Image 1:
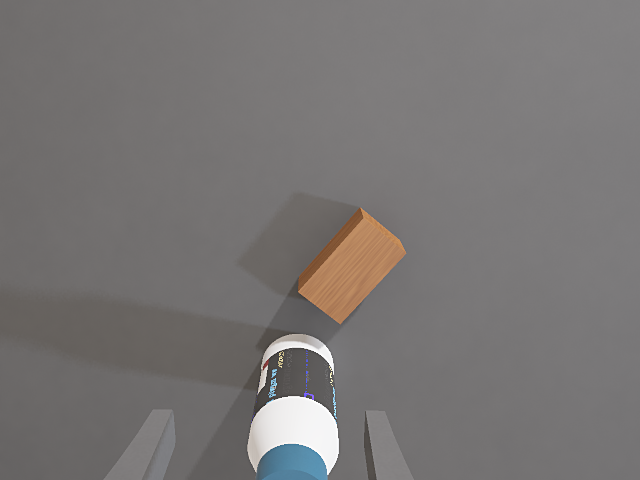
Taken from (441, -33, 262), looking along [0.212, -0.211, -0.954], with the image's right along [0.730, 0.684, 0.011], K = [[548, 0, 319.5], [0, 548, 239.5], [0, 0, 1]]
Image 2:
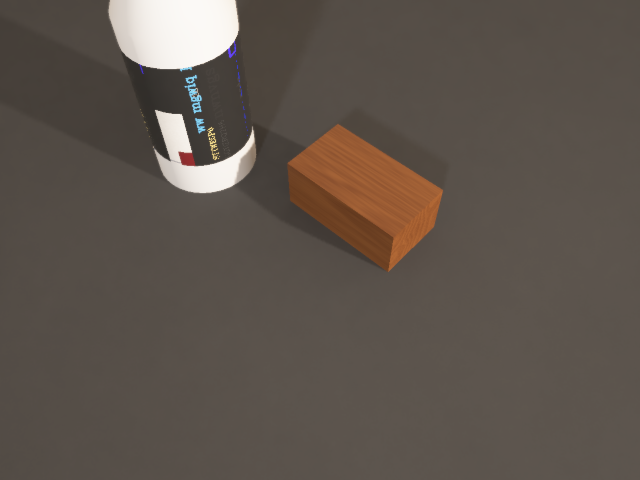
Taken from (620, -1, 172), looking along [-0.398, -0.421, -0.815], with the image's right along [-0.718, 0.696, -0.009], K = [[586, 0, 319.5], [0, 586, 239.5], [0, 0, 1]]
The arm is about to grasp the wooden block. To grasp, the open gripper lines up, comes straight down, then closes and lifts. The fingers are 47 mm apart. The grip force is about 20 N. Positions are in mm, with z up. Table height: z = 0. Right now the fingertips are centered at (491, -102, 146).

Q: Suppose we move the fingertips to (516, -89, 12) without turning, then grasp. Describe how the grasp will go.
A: It's held firmly, and lifts cleanly.

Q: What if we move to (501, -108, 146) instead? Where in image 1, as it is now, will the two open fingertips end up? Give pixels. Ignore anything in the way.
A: (192, 463) and (377, 463)

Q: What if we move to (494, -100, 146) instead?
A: (189, 426) and (378, 427)

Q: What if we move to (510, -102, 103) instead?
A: (253, 377) and (396, 377)

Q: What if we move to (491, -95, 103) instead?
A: (222, 326) and (369, 327)

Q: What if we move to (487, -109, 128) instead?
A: (164, 392) and (332, 393)

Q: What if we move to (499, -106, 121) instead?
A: (207, 395) and (366, 396)

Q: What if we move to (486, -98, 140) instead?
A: (173, 389) and (358, 390)

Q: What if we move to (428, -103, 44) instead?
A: (109, 177) and (227, 178)
